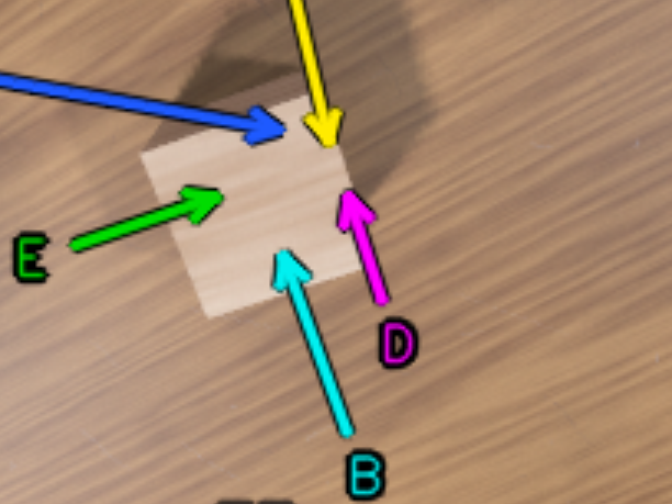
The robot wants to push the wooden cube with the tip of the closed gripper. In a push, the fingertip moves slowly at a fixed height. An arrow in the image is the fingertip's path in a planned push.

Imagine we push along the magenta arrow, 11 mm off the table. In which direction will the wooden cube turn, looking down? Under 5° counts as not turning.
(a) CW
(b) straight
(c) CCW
c
